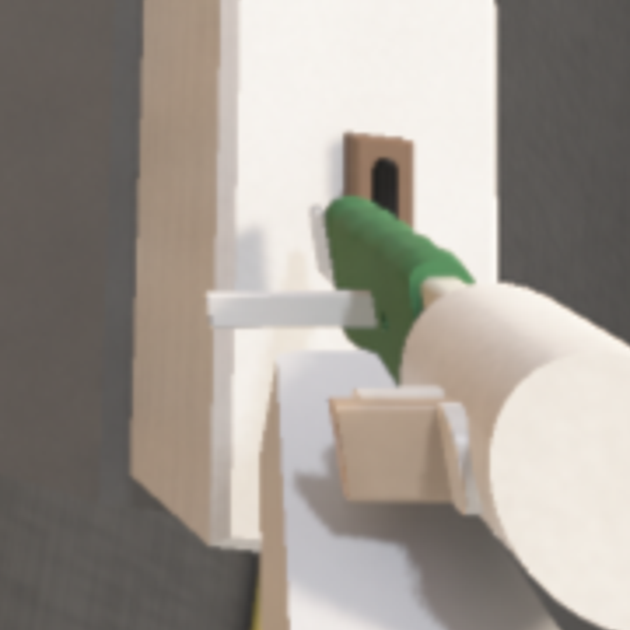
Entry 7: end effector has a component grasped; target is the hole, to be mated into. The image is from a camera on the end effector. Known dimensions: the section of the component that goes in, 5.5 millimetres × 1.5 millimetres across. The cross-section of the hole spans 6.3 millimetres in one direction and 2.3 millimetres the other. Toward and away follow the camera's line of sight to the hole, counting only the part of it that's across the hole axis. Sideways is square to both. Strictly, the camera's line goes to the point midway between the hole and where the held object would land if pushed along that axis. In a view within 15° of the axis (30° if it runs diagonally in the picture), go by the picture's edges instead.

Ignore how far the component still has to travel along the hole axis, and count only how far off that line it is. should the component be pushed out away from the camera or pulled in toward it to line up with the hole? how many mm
pushed out away from the camera, 5 mm

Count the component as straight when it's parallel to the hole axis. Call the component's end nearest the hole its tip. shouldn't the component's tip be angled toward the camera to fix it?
yes

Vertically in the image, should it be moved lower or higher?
Higher

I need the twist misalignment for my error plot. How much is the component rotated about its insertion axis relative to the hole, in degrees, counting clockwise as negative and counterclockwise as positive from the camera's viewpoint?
10°

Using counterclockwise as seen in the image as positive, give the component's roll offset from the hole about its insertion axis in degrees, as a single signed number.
10

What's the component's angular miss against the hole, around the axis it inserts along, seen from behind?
10 degrees counterclockwise
